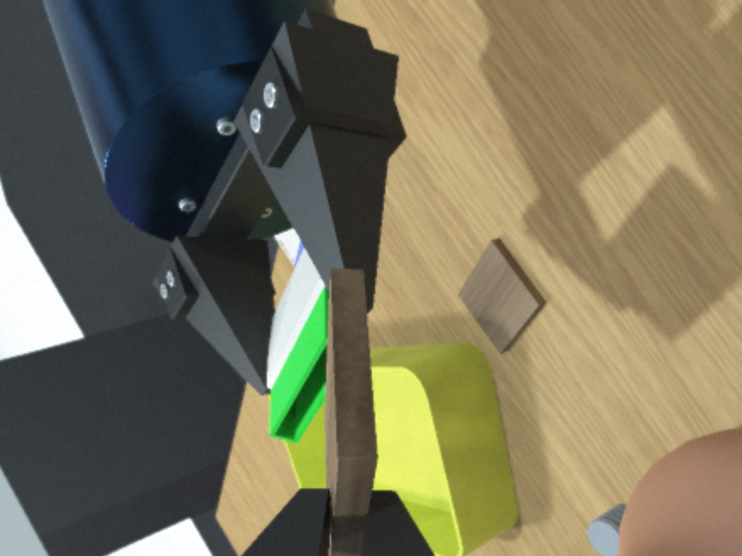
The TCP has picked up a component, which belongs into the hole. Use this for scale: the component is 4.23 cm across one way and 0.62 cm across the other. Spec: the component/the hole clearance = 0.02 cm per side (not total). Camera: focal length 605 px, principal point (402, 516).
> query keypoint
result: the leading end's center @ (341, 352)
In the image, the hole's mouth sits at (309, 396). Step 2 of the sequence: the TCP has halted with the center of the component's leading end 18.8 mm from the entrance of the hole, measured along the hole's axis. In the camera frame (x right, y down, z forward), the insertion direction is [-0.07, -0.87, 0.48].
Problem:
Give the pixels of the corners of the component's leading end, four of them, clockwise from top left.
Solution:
(330, 267), (363, 269), (349, 415), (324, 415)
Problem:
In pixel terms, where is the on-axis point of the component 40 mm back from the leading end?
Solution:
(348, 508)
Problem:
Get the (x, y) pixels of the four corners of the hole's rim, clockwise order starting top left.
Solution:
(327, 342), (351, 350), (294, 440), (274, 435)
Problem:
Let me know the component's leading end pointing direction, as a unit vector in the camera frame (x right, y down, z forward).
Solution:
[-0.08, -0.86, 0.51]
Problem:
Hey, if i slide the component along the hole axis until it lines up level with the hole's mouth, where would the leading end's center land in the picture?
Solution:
(339, 291)
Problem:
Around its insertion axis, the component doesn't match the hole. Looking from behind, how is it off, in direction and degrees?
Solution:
Counter-clockwise by 21°
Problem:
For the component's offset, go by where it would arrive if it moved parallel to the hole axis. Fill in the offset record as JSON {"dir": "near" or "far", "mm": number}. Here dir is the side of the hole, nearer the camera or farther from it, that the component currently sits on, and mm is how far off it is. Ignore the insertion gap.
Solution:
{"dir": "near", "mm": 37.1}
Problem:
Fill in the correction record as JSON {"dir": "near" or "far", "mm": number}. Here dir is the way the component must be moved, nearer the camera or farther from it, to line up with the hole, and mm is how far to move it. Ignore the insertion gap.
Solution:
{"dir": "far", "mm": 37.1}
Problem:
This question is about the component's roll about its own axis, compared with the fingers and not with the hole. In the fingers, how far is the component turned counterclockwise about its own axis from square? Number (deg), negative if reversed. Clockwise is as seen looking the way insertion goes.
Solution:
-7
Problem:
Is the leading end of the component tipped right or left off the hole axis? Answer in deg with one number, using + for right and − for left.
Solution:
-1
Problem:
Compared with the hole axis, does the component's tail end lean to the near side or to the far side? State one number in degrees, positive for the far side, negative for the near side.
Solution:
-2
